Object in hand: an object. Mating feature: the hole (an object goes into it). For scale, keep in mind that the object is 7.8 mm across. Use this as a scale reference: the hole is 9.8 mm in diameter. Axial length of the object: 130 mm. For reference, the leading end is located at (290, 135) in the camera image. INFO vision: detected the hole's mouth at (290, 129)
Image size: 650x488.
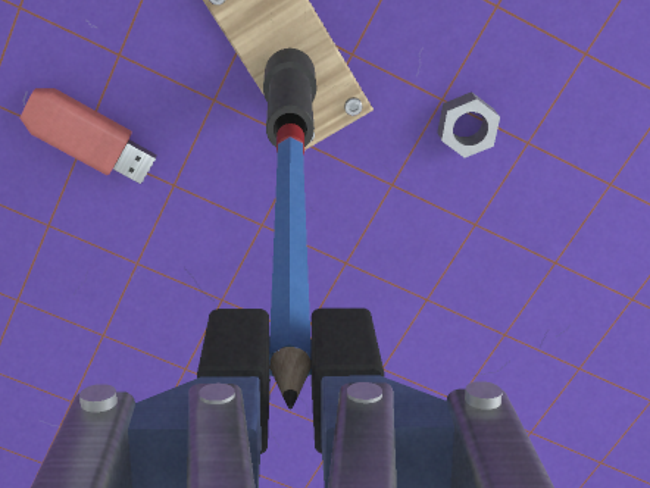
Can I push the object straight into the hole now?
Yes. It's lined up and straight, so push it straight in.

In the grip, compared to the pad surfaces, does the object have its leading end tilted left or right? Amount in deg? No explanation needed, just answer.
0°
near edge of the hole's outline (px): (290, 112)
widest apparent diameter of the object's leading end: 20 px
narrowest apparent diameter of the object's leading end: 19 px
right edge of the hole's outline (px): (307, 129)
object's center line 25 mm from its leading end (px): (290, 165)
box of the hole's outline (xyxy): [273, 112, 306, 145]
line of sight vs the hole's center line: 18°
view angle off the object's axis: 18°
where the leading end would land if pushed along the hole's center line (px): (290, 129)
